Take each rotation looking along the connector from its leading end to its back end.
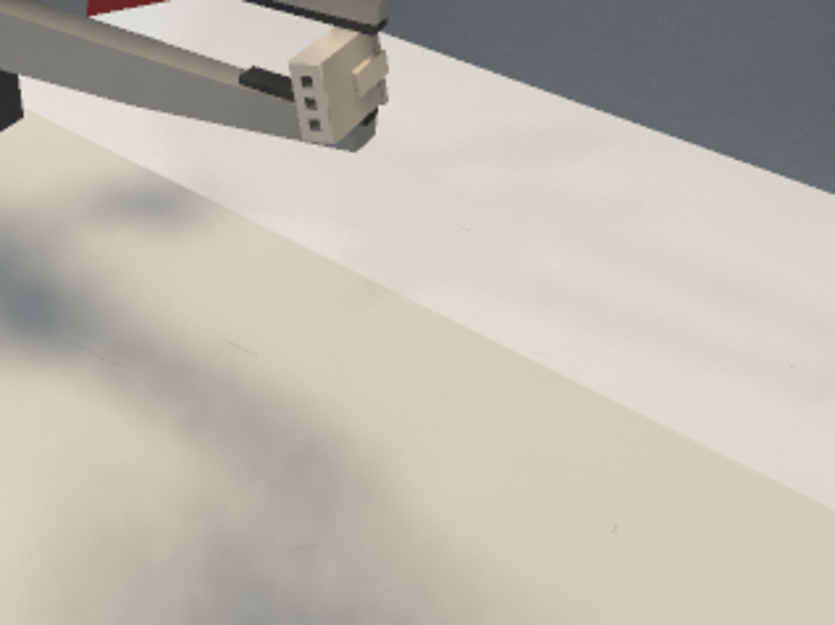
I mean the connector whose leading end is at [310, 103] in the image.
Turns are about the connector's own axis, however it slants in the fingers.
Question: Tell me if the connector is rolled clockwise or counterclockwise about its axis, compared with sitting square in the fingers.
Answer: Counterclockwise

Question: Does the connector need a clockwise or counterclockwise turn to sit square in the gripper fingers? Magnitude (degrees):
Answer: Clockwise, 14 degrees

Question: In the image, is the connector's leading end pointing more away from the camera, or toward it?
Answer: Toward
